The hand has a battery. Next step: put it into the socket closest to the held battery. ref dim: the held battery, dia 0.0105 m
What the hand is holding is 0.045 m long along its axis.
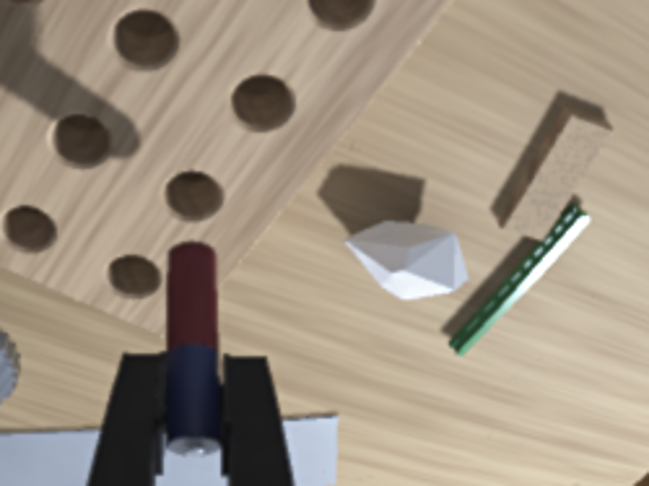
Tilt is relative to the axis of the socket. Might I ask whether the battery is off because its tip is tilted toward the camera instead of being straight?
Yes
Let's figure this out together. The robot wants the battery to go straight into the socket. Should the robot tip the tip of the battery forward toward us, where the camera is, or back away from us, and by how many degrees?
Back away from us, 15 degrees.
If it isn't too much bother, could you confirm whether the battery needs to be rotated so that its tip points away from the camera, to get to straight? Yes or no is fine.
Yes
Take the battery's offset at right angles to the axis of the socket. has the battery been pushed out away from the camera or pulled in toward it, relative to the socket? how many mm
pushed out away from the camera, 2.0 mm
